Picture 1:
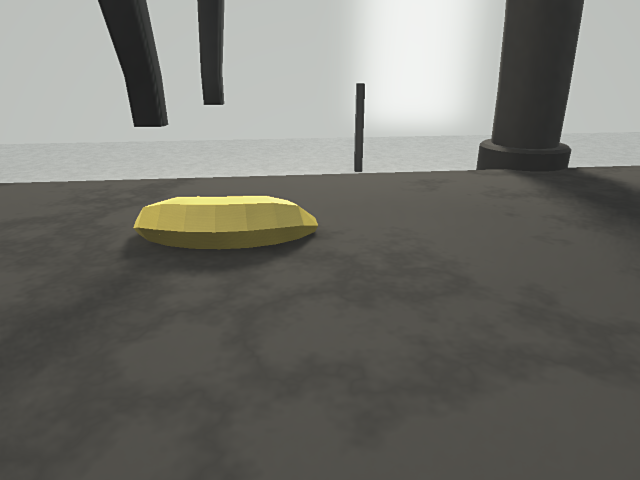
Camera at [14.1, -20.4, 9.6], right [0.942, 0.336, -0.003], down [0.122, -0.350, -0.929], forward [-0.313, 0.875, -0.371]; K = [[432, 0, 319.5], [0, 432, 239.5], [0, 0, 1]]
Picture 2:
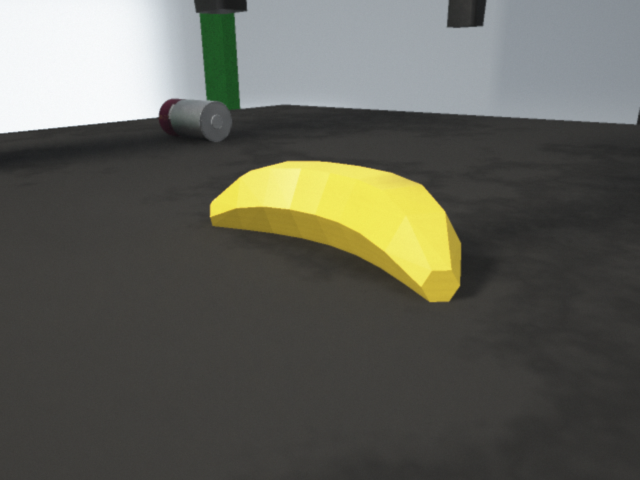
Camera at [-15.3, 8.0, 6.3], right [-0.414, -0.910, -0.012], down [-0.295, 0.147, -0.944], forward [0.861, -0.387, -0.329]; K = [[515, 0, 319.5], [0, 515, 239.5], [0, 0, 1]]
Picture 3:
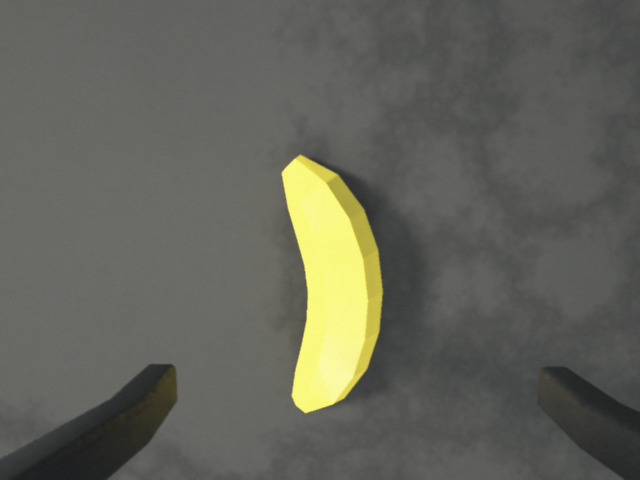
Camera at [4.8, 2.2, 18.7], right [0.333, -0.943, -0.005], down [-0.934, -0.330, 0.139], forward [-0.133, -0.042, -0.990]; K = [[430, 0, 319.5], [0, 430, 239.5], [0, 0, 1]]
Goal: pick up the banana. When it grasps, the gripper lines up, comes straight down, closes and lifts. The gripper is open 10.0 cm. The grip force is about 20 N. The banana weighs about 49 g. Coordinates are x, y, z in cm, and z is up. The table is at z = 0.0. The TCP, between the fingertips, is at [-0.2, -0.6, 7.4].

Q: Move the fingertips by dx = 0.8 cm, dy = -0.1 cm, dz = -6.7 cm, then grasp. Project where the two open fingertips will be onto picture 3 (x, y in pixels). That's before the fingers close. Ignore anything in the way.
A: [236, 293] and [468, 295]

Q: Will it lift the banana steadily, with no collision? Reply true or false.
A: true

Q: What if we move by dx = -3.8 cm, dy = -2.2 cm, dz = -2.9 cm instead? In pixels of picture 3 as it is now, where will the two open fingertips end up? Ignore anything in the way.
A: [233, 459] and [513, 461]

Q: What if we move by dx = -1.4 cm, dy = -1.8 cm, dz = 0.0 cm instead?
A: [224, 447] and [577, 450]
